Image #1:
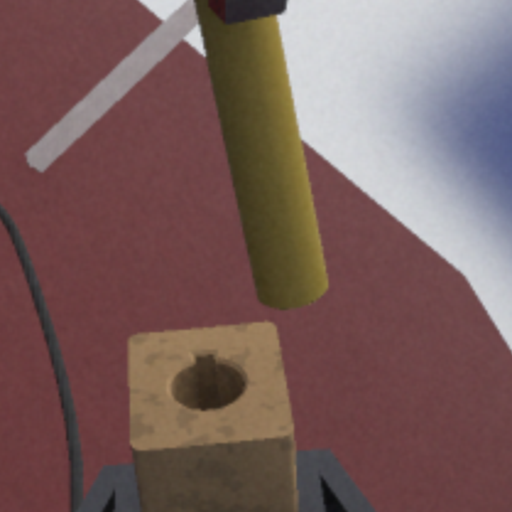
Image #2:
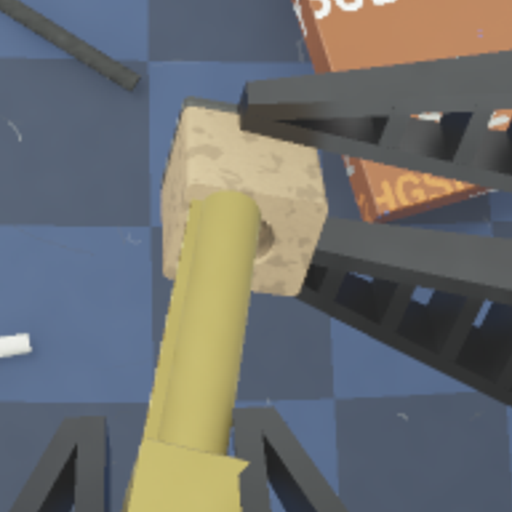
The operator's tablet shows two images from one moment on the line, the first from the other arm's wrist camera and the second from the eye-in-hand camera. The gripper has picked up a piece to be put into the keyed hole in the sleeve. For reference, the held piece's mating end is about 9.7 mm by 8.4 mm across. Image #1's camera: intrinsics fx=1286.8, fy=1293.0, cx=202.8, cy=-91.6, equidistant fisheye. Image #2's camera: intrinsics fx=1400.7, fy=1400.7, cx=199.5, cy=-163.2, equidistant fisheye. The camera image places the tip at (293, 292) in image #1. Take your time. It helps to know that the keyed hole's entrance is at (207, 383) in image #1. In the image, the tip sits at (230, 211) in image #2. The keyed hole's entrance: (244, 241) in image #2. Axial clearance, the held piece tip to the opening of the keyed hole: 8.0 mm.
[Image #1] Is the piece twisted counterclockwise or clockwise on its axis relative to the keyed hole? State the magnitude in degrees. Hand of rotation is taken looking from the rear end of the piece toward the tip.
1 degree counterclockwise

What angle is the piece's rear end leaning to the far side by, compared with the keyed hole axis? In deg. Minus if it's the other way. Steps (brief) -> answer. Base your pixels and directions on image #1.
If it were straight, the piece would be seen about 53° from end-on
It's seen about 60° from end-on
Its rear end leans 60 - 53 = 7° to the far side, so its tip points to the near side
So: 7

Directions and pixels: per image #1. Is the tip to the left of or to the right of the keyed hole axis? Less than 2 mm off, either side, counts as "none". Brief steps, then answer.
Tip at (293, 292), keyed hole at (207, 383)
Gap along the axis ≈ 8.0 mm
Pushed straight in, it lands at (295, 345)
Its miss has a component of 91.3 px right
Scale that way ≈ 8.59 px/mm
Offset = 91.3 / 8.59 = 10.6 mm
So: Right

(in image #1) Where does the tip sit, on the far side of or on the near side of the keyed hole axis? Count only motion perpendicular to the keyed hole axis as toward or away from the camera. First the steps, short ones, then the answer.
Image #1: tip at (293, 292), keyed hole at (207, 383)
Image #2: tip at (230, 211), keyed hole at (244, 241)
Let g be the gap along the axis, d the offset away from image #1's camera, and s the offset to the right in image #1
s ≈ 10.6 mm
In image #1 it looks 9.4 mm out along the axis: 0.75 g + 0.66 d - 0.03 s = 9.4
In image #2 it looks -1.5 mm across the axis (right is positive): -0.93 d + 0.36 s = -1.5
Solving: g = 7.9 mm, d = 5.7 mm
So: Far side

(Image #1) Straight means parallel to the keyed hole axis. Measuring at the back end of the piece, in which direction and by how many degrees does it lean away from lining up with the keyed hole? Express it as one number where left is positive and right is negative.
+7°

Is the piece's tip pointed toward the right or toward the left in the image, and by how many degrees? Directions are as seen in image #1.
Toward the right, 7°

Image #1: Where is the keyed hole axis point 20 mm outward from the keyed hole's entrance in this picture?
(193, 242)

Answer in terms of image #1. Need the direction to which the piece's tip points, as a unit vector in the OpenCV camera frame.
[0.20, 0.96, 0.21]

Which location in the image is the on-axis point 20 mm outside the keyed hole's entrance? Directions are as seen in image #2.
(254, 335)

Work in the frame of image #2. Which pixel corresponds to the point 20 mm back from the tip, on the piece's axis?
(212, 318)

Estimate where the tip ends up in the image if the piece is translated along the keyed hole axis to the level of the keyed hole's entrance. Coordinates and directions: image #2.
(227, 177)

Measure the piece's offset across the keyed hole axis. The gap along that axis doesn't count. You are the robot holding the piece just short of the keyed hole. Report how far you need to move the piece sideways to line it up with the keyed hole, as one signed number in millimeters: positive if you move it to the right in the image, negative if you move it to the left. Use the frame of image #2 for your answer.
+1.6 mm

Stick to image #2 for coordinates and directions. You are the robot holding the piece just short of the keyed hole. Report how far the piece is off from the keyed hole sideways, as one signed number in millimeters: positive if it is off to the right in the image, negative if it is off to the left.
-1.6 mm
